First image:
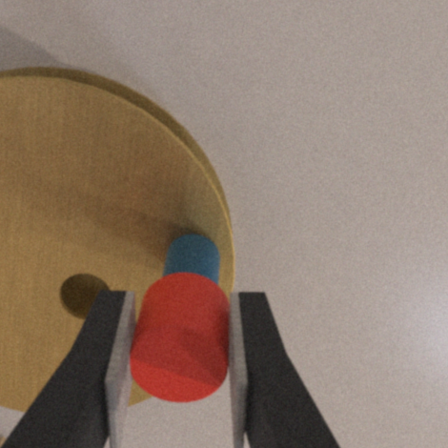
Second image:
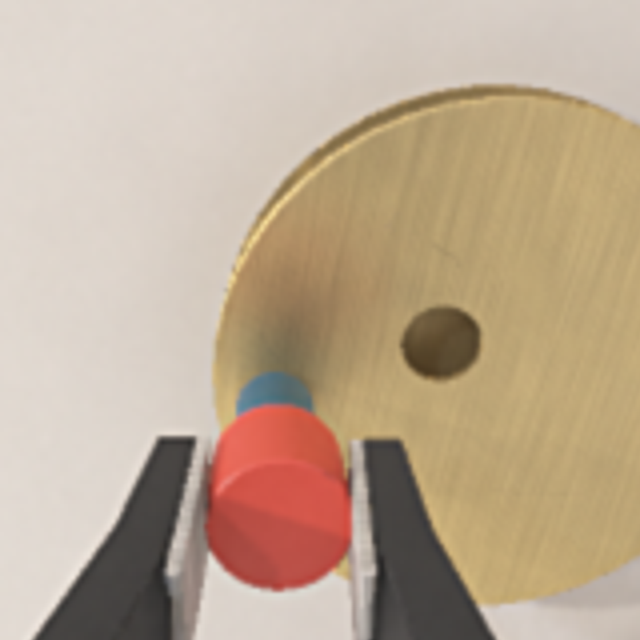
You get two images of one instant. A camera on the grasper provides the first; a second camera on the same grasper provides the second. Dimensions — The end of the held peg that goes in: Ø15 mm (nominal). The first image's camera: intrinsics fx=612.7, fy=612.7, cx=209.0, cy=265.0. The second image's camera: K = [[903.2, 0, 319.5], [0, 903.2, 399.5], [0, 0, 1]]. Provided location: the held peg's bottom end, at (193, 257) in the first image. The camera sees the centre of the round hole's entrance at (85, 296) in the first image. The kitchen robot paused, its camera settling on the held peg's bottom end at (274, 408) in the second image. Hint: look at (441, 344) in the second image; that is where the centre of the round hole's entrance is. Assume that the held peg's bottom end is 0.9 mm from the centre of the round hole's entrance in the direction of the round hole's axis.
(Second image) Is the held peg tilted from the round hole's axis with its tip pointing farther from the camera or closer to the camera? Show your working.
If it were straight, the held peg would be seen about 27° from end-on
It's seen about 22° from end-on
Its tail end leans 27 - 22 = 5° closer to the camera, so its tip points farther from the camera
Answer: Farther
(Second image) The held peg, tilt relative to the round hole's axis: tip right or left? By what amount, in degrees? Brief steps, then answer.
Tip at (274, 408)
30 mm back along its center line: (278, 477)
If it were straight, that would be at (267, 491)
The difference has a component of 12.2 px right
At about 6.15 px/mm, that's 12.2 / 6.15 = 2.0 mm
Its tail end leans asin(2.0 / 30) = 4° that way, so its tip points left
Answer: Left, 4°
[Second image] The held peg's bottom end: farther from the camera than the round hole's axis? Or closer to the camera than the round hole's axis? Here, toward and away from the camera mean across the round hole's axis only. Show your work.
The second image: tip at (274, 408), round hole at (441, 344)
The first image: tip at (193, 257), round hole at (85, 296)
Let g be the gap along the axis, d the offset away from the second image's camera, and s the offset to the right in the second image
s ≈ -32.8 mm
In the second image it looks 1.3 mm out along the axis: 0.4 g + 0.89 d + 0.22 s = 1.3
In the first image it looks -20.0 mm out along the axis: 0.51 g - 0.75 d + 0.41 s = -20.0
Solving: g = 0.7 mm, d = 9.2 mm
Answer: Farther
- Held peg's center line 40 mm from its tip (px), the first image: (180, 346)
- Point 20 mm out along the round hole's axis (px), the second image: (457, 389)
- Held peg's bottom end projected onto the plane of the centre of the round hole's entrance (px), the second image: (274, 406)
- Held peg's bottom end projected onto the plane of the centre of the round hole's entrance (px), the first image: (193, 256)
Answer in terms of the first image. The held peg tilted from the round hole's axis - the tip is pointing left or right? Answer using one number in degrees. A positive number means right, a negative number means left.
2
